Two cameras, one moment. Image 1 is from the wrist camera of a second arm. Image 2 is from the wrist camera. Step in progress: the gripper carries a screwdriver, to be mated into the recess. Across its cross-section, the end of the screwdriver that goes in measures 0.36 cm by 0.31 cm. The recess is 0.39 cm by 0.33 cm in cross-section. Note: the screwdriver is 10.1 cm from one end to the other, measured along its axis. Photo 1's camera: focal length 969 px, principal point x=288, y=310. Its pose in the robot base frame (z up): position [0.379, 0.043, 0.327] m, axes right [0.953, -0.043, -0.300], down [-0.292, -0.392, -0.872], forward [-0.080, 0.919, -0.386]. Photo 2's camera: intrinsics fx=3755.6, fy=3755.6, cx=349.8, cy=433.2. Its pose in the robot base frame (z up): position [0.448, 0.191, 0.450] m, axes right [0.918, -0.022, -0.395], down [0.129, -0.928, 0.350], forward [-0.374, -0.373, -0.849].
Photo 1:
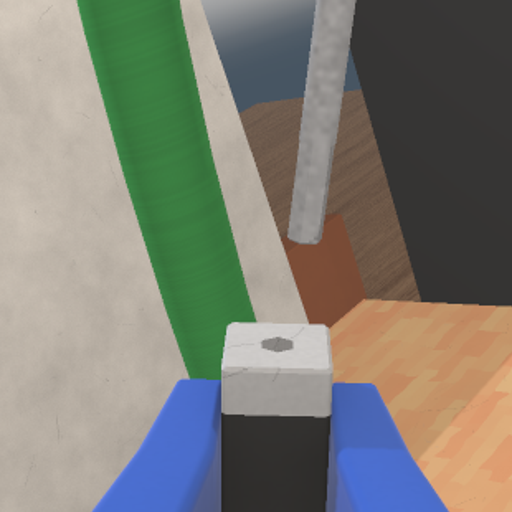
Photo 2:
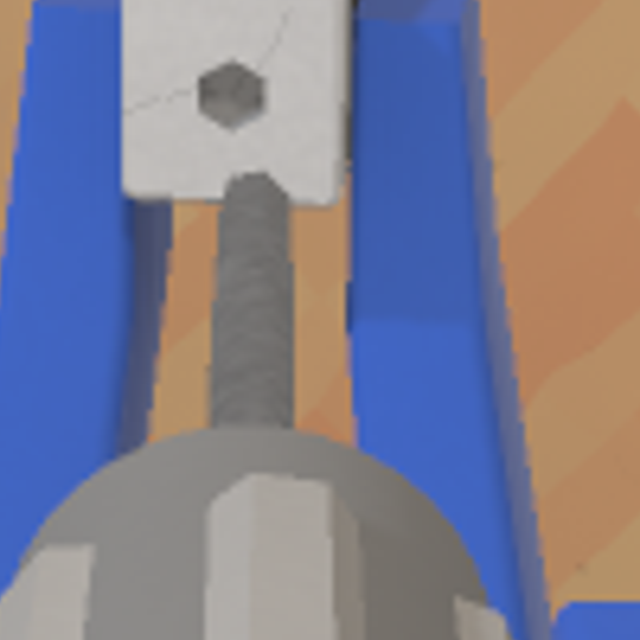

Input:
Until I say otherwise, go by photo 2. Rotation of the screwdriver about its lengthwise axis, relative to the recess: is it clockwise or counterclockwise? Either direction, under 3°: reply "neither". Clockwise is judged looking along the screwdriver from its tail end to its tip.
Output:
Clockwise
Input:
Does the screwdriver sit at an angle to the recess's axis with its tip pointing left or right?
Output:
Left
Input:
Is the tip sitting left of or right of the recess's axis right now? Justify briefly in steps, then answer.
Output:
Tip at x=254, y=202, recess at x=231, y=95
Gap along the axis ≈ 12.2 mm
Pushed straight in, it lands at x=278, y=126
Its miss has a component of 53.8 px right
Scale that way ≈ 19.72 px/mm
Offset = 53.8 / 19.72 = 2.7 mm
Answer: Right
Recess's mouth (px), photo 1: x=277, y=344
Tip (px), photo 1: x=304, y=240
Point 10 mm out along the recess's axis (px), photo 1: x=279, y=255
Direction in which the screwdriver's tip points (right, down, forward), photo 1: [-0.12, 0.93, 0.36]
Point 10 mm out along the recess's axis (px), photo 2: x=210, y=155
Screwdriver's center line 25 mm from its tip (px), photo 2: x=252, y=374
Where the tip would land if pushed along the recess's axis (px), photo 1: x=300, y=351
